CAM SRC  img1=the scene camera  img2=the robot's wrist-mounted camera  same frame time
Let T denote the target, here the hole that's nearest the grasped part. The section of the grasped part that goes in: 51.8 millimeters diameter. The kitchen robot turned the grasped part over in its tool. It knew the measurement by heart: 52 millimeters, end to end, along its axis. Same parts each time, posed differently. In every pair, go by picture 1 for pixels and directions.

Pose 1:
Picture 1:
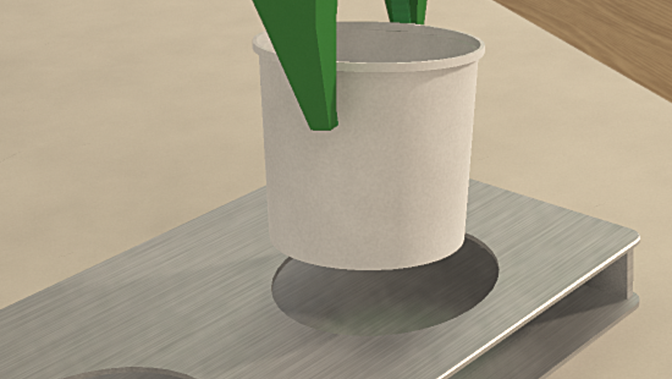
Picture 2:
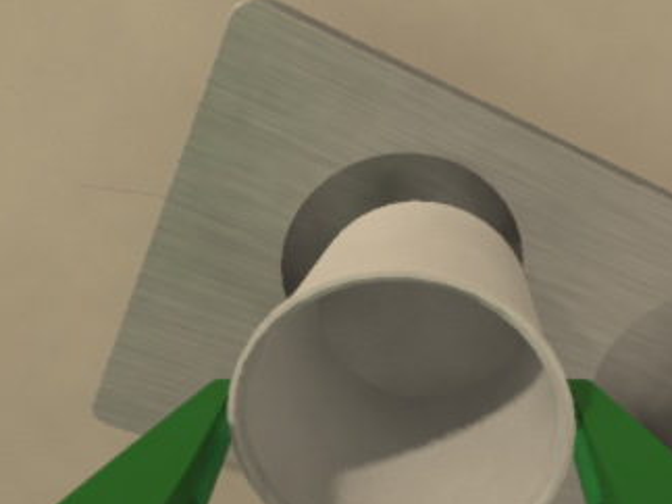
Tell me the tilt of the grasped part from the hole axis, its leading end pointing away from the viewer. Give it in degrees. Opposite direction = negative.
-7

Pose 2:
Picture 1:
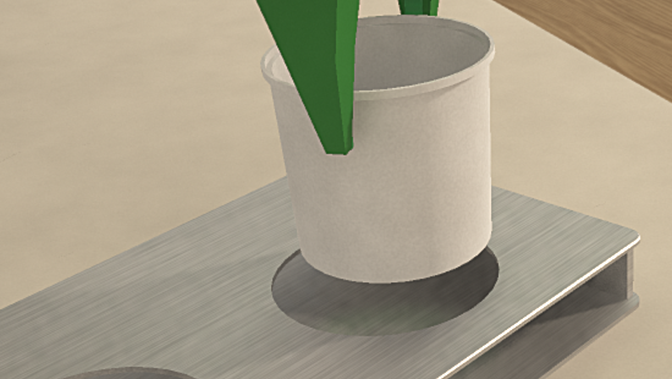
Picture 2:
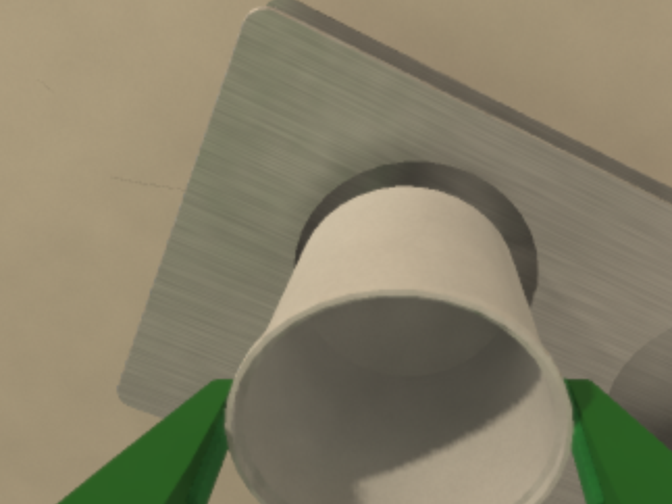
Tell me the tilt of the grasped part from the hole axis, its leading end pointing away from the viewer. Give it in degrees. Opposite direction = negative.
0

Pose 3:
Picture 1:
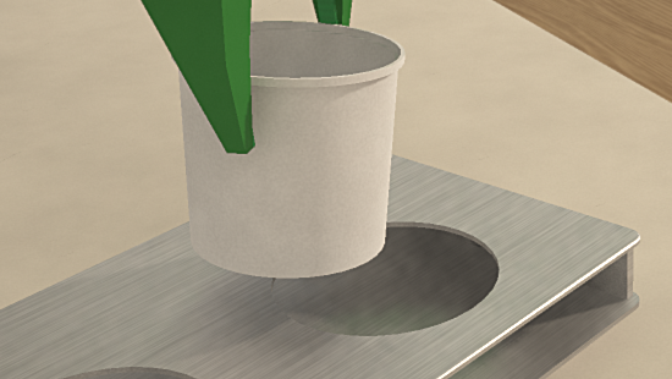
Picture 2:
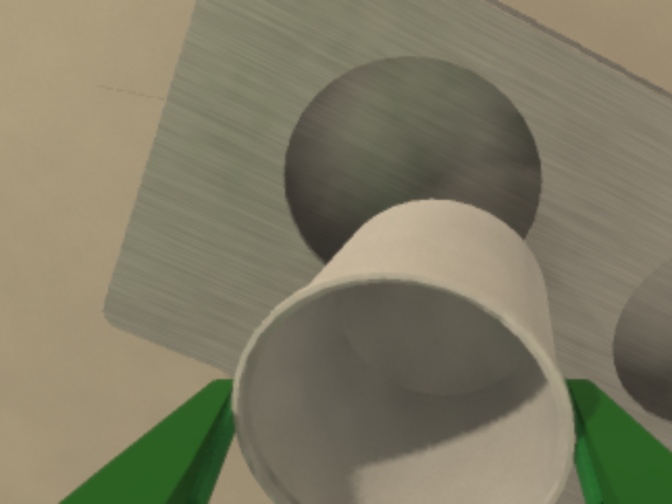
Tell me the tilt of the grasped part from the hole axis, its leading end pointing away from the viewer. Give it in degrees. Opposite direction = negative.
-4
